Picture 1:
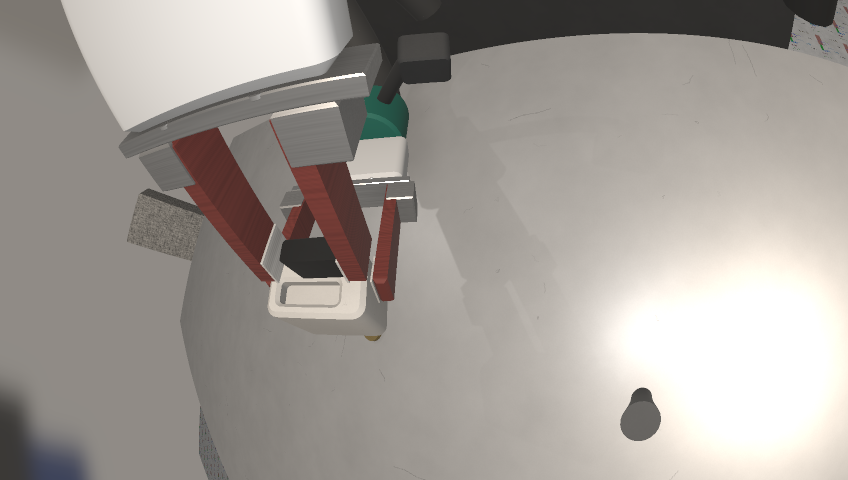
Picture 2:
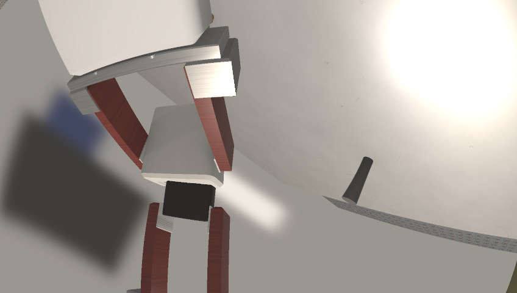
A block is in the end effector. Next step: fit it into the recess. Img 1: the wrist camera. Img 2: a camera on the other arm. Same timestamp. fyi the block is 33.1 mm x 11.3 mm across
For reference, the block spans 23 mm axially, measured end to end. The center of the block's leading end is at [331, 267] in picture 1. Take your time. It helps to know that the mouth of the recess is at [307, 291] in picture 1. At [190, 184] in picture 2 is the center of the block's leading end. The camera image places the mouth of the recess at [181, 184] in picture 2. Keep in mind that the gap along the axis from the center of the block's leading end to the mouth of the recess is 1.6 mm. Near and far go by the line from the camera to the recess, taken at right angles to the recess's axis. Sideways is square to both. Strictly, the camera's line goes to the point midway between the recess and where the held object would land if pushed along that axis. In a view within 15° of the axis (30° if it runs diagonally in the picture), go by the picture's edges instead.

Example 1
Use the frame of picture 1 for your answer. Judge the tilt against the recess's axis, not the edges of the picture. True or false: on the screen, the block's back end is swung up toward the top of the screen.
False
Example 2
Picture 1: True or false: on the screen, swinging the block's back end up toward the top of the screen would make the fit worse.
False
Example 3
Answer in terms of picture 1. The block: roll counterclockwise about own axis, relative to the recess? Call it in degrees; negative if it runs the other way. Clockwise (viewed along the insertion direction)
0
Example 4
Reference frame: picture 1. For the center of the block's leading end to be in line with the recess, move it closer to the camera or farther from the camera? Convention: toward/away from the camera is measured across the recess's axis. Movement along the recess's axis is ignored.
Farther
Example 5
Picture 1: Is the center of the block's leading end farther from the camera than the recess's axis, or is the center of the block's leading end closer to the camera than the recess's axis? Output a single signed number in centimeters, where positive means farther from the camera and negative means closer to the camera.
-0.3
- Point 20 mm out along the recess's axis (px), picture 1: [288, 278]
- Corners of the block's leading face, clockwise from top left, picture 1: [305, 259], [361, 256], [360, 275], [302, 277]
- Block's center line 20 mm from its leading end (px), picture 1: [313, 251]
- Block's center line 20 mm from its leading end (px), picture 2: [187, 214]
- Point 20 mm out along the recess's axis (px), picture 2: [179, 211]
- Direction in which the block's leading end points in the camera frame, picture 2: [0.04, -0.93, 0.36]
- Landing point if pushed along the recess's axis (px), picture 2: [190, 181]
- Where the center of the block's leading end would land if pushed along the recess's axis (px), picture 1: [332, 268]
